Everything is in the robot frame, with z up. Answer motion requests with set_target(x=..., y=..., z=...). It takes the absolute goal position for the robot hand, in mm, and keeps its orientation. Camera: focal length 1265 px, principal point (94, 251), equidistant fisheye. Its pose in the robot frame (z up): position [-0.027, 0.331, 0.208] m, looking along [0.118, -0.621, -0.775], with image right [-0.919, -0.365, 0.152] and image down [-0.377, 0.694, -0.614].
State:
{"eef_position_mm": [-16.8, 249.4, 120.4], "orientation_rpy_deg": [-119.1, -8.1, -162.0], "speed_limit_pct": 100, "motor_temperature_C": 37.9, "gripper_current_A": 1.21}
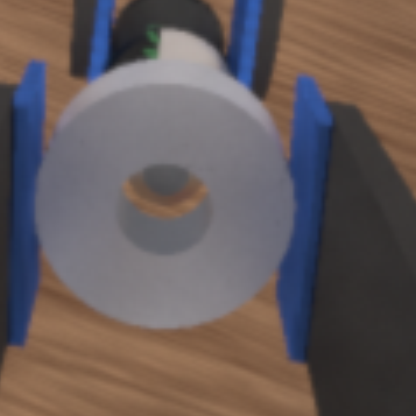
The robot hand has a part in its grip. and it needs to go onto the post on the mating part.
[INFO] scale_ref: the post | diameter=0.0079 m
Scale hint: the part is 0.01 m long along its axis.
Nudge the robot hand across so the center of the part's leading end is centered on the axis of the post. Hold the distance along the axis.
set_target(x=-16.8, y=249.4, z=120.4)
